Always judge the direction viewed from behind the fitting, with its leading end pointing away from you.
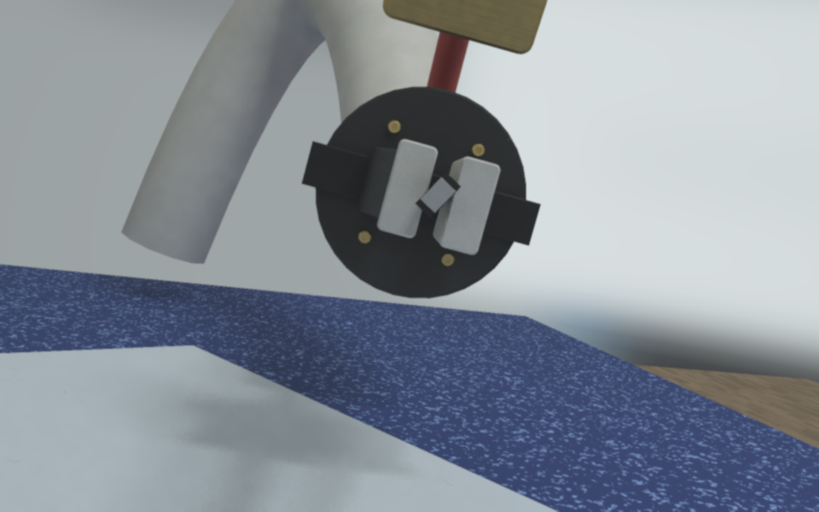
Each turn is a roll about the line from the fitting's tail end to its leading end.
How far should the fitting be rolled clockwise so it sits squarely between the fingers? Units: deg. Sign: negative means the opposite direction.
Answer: 29
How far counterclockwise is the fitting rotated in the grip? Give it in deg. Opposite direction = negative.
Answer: 29
